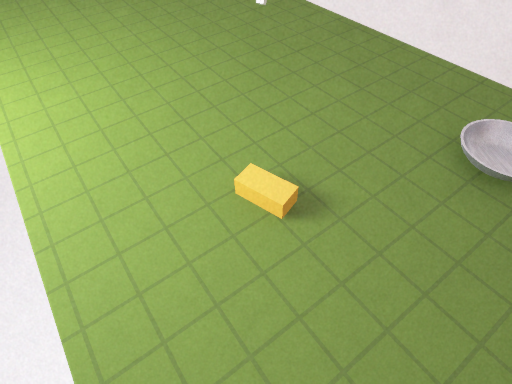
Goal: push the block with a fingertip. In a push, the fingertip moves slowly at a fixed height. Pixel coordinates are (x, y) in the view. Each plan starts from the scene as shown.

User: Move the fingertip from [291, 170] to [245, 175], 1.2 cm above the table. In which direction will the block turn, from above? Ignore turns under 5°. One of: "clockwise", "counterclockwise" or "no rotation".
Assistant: counterclockwise

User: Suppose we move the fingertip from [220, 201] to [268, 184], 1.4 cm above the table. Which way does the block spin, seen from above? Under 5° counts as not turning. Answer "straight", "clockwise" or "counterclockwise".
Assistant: clockwise

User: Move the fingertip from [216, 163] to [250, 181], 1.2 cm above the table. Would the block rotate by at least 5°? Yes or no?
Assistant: No
